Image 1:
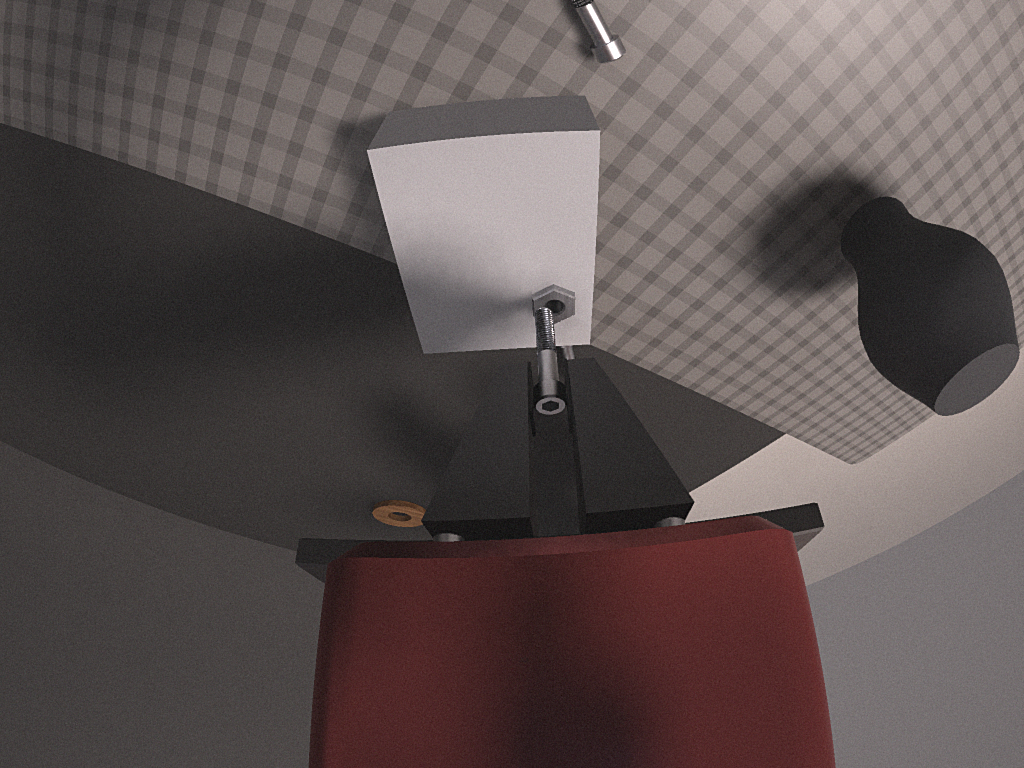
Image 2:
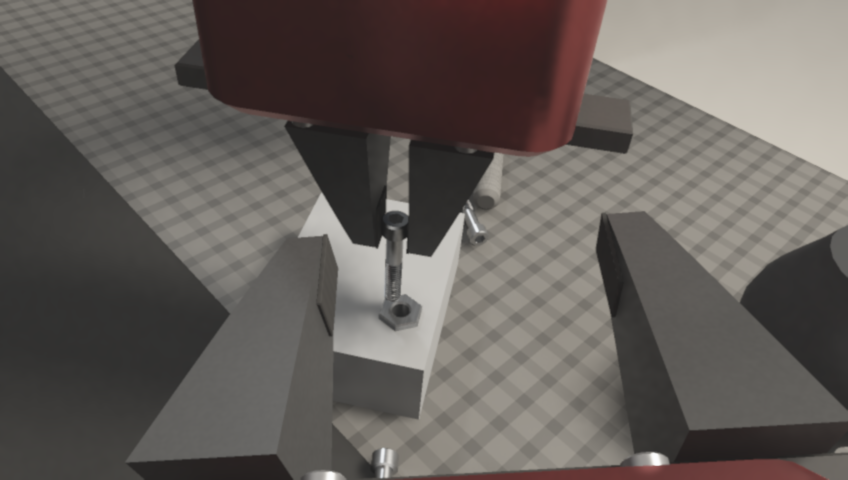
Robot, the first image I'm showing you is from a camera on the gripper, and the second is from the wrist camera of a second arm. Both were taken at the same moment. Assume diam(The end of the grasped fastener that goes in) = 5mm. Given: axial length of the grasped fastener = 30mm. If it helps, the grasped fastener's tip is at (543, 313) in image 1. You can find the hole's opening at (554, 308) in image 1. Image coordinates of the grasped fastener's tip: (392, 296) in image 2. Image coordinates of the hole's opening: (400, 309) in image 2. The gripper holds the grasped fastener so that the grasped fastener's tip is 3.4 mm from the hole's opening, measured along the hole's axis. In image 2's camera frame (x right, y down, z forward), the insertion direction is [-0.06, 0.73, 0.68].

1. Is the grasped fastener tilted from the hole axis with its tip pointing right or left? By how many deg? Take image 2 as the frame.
0°
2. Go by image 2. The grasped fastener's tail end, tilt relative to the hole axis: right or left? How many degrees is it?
0°
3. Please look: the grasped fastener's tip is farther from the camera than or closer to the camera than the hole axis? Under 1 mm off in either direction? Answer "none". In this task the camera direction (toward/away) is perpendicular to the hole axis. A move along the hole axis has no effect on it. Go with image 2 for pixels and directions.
farther
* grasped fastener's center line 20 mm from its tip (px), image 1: (548, 371)
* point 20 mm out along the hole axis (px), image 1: (559, 363)
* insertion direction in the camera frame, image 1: [-0.02, -0.77, 0.64]
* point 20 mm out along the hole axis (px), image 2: (403, 261)
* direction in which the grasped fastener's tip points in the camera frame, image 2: [-0.06, 0.73, 0.68]
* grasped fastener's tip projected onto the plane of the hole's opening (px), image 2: (391, 304)
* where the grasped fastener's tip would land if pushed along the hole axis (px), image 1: (542, 305)
